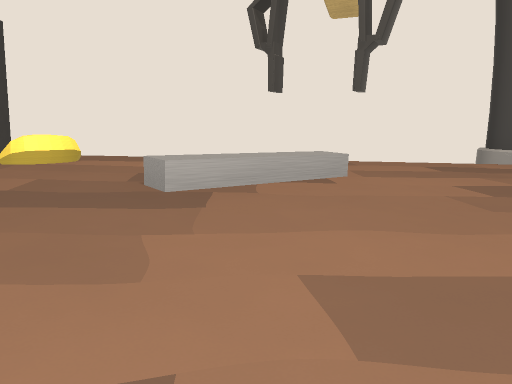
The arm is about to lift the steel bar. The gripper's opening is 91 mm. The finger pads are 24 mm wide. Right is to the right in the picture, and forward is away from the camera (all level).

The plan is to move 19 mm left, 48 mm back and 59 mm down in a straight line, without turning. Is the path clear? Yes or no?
Yes
